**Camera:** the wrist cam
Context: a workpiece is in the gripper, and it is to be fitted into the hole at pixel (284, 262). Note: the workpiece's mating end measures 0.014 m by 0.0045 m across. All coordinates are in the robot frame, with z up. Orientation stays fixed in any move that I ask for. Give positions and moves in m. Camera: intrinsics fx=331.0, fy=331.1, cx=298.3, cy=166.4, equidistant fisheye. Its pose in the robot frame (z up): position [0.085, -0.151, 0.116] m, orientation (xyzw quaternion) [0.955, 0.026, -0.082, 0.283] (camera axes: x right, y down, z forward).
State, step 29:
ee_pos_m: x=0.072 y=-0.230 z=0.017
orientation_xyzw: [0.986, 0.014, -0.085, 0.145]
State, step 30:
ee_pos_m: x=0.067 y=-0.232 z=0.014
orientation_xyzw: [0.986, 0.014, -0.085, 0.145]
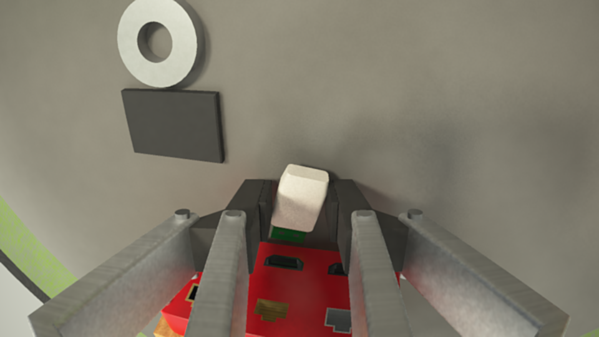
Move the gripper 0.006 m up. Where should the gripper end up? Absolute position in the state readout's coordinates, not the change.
x=0.067 y=-0.232 z=0.020
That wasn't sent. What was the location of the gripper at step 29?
x=0.072 y=-0.230 z=0.017
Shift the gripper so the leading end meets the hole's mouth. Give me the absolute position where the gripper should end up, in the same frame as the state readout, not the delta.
x=0.068 y=-0.237 z=0.024
